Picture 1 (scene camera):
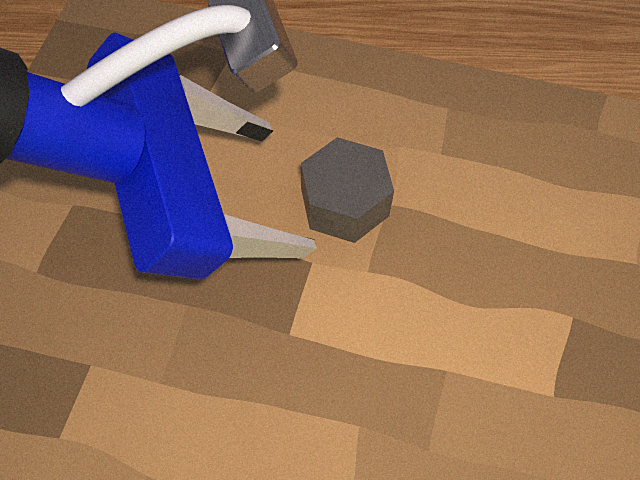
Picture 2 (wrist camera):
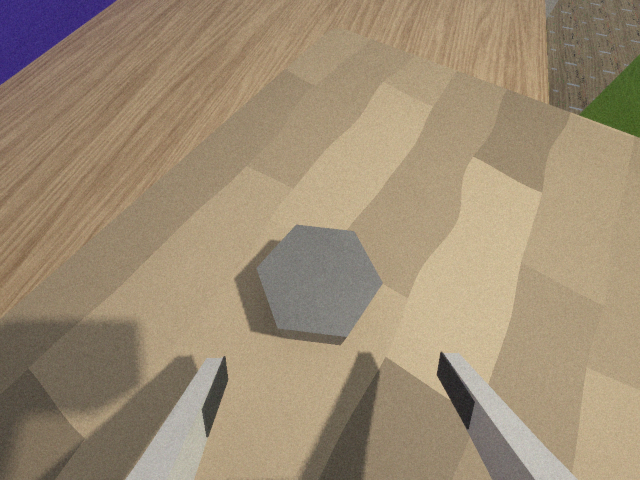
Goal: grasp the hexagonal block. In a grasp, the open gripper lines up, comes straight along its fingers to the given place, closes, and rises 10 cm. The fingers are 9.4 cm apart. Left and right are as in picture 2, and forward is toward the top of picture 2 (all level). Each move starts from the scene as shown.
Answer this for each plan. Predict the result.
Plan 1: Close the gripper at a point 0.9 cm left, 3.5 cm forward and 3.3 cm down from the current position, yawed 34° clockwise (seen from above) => It's held firmly, and lifts cleanly.
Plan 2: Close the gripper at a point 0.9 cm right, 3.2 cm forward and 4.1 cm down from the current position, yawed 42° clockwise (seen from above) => A finger hits the hexagonal block on the way in.
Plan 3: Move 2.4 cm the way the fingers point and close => It slips out as the fingers close.
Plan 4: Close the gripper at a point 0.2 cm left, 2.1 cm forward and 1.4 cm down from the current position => It slips out as the fingers close.
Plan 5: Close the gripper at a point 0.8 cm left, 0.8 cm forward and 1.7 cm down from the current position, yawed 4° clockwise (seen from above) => The fingers miss it, and close on air.
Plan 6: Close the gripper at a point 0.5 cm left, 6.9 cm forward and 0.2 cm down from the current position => The fingers miss it, and close on air.
